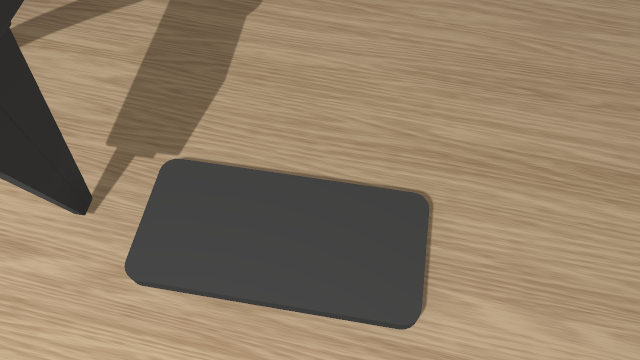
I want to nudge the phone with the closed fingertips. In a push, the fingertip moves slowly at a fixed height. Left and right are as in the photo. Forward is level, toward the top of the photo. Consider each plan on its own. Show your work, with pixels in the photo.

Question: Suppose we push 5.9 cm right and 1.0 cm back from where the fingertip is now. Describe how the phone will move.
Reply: Center of mass: (281, 237)
Path: (85, 207) to (191, 223)
The line of the push goes through the center of mass.
That leaves almost no lever to turn it.
Answer: It slides along with almost no turn.

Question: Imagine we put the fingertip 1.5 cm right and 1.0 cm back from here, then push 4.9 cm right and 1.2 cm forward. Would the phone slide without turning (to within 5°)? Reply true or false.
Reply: Center of mass: (281, 237)
Path: (108, 224) to (203, 204)
Looking along the push, its line passes 2.9 cm left of the center of mass.
Pushing on the left turns it clockwise.
Answer: false

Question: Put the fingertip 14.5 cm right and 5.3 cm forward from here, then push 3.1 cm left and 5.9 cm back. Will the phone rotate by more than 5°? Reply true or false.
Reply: Center of mass: (281, 237)
Path: (352, 124) to (296, 215)
Looking along the push, its line passes 0.1 cm left of the center of mass.
That leaves almost no lever to turn it.
Answer: false
